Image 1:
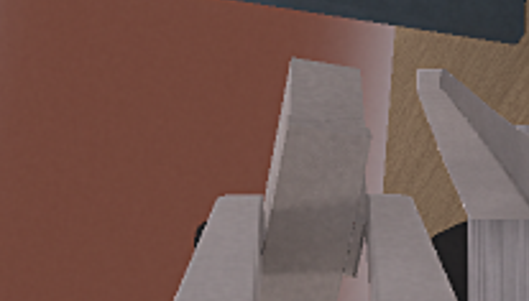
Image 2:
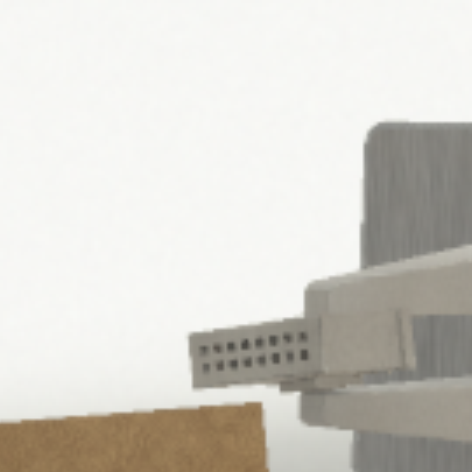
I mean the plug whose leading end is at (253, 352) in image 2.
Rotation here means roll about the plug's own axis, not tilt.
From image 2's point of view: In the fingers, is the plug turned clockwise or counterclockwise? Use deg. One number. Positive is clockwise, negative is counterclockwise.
-11
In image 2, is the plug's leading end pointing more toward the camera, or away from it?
Toward
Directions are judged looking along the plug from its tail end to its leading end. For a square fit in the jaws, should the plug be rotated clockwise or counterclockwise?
Counterclockwise
